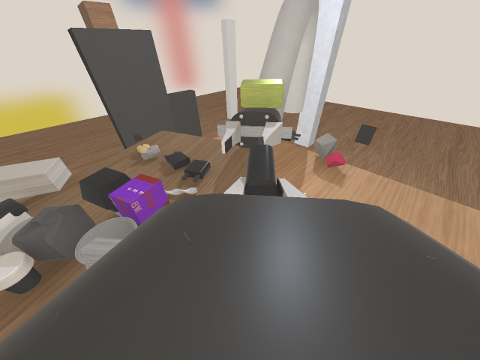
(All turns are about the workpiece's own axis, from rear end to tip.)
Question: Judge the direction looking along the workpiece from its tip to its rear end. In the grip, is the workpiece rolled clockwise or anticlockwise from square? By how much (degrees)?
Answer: Clockwise, 8 deg

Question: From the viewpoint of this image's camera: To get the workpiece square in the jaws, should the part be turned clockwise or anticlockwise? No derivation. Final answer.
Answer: Clockwise

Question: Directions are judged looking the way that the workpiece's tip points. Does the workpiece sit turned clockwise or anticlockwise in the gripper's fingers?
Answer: Anticlockwise

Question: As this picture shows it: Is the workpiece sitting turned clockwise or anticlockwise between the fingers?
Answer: Anticlockwise
